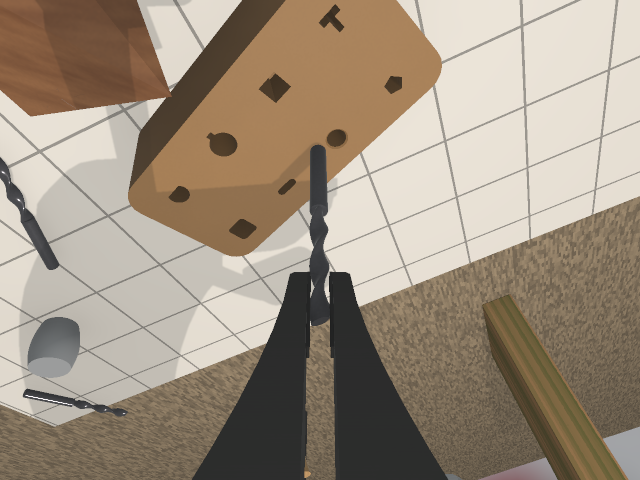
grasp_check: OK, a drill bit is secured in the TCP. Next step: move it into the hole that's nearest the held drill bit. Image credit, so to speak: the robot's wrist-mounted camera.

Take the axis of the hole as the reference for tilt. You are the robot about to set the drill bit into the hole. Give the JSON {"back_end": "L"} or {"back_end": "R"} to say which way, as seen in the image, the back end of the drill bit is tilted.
{"back_end": "L"}

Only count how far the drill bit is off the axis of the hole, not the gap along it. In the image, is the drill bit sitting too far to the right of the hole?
No
